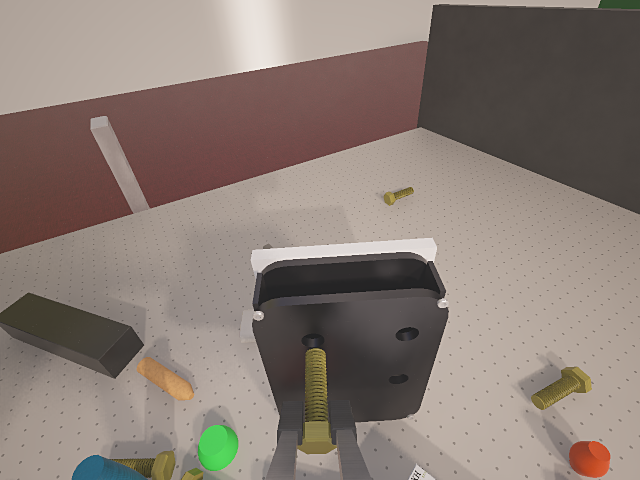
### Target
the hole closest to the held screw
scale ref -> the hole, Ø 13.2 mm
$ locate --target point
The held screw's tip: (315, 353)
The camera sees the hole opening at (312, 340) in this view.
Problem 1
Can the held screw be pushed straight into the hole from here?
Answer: No. Move the held screw 1.2 mm to the left and 12.7 mm nearer to the camera. Then slide it straight in.
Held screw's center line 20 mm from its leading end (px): (316, 387)
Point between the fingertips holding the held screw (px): (316, 407)
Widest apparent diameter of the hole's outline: 23 px
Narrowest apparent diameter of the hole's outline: 14 px
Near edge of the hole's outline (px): (312, 333)
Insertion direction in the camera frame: [-0.04, -0.63, 0.78]
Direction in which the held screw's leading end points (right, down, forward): [-0.02, -0.64, 0.77]
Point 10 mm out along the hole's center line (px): (313, 356)
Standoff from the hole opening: 0.3 mm
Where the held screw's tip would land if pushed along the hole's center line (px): (315, 353)
